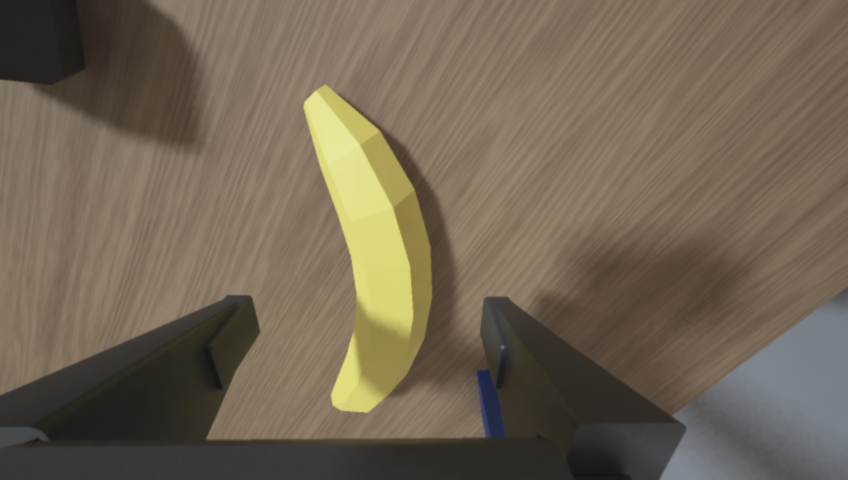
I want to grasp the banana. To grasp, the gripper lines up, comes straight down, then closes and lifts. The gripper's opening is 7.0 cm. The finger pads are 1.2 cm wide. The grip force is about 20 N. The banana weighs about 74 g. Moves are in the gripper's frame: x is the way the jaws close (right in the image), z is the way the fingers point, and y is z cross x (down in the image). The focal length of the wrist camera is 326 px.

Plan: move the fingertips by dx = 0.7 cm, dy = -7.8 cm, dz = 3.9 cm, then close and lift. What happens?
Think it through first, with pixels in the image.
Open fingertips: (285, 39) and (503, 45)
Their height above the table: 0.7 cm
Way in: clear.
Between the pads: nothing. They close 0.8 cm to the side of it.
Answer: The fingers miss it, and close on air.
